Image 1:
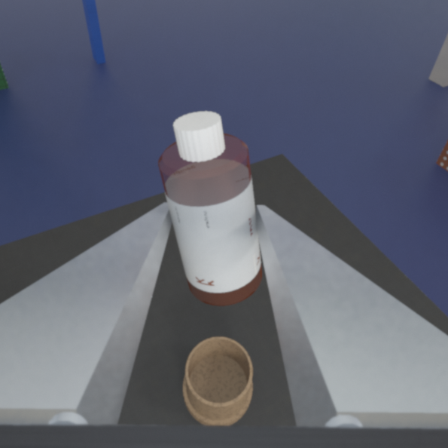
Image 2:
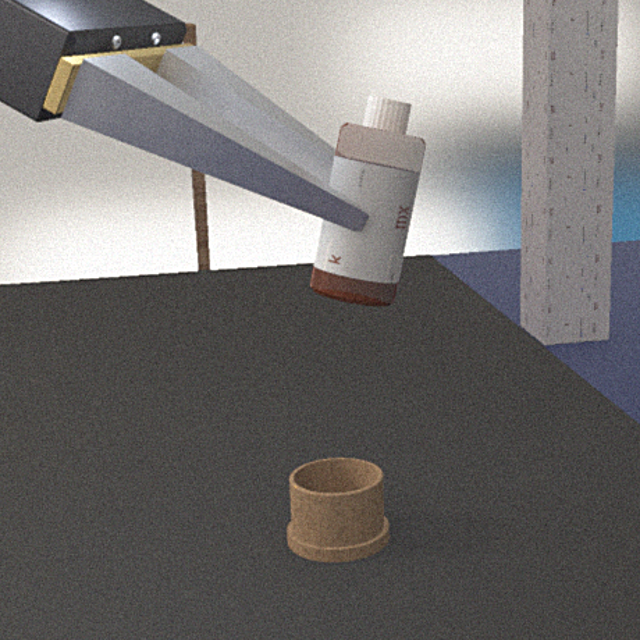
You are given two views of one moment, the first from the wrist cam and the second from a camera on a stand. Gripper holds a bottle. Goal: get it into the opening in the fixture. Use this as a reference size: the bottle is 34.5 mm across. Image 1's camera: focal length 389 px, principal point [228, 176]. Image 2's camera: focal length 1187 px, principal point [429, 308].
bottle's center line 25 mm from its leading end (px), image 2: [363, 236]
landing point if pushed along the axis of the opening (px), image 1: [219, 353]
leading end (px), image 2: [351, 297]
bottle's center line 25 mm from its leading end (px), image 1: [218, 237]
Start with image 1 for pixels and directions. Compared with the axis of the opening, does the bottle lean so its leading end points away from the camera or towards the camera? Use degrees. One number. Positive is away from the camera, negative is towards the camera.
-10
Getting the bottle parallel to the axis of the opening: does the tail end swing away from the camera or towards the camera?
towards
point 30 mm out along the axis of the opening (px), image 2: [334, 408]
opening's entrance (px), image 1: [219, 369]
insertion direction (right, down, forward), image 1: [-0.05, 0.75, 0.66]
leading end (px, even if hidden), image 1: [225, 278]
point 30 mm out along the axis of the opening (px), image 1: [220, 345]
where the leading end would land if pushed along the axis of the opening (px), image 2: [356, 477]
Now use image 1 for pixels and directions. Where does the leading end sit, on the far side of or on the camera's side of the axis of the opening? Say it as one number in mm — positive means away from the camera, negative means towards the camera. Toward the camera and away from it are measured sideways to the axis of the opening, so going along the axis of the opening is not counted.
9
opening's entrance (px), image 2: [336, 475]
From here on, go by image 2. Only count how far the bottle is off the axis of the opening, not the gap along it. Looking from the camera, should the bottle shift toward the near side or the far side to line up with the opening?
Far side
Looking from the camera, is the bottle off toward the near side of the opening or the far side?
Near side
